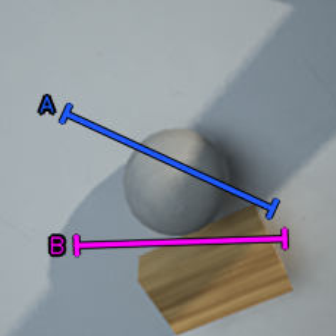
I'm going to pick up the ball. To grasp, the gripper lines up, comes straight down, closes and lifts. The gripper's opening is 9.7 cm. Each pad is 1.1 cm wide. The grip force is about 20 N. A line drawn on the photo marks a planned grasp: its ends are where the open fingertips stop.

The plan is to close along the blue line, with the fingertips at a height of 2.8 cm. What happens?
It's held firmly, and lifts cleanly.
